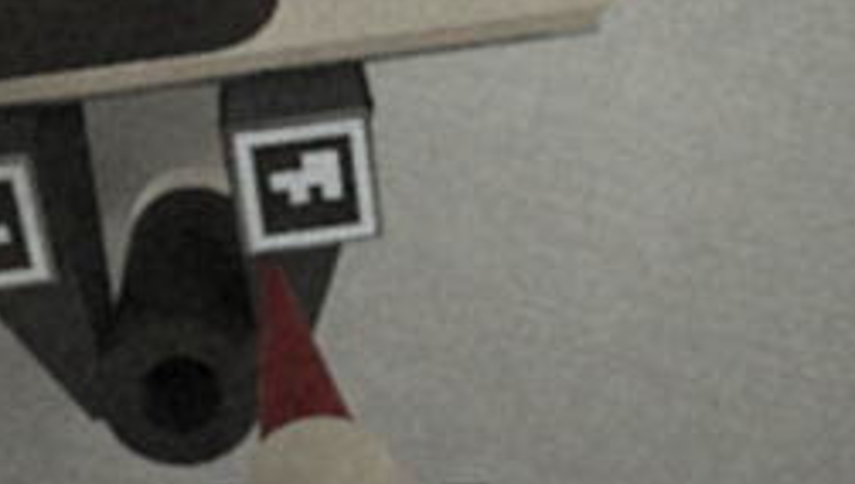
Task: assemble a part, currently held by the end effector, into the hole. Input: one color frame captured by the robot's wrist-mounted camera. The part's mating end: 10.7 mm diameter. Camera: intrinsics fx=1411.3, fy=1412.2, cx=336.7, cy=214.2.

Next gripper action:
Tilt the part's tail end 4° to the left, pivoting on its leading end. Shift the part 10.8 mm to the left and 20.4 mm further from the camera. Then guide it straight in.
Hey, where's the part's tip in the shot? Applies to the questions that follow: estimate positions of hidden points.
(271, 270)
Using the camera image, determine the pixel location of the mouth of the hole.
(181, 395)
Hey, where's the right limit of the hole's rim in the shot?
(225, 396)
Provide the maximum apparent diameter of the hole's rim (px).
88 px
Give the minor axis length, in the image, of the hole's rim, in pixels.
77 px
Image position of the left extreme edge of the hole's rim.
(137, 394)
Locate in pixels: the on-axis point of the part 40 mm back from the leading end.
(305, 428)
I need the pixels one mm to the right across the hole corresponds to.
7.7
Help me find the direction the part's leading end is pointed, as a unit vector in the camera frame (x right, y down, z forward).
[-0.13, -0.34, 0.93]
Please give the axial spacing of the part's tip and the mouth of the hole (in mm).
5.5 mm
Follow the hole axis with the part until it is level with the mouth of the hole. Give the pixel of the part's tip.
(270, 252)
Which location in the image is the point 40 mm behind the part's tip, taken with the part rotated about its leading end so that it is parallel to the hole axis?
(278, 434)
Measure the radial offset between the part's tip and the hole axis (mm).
23.1 mm
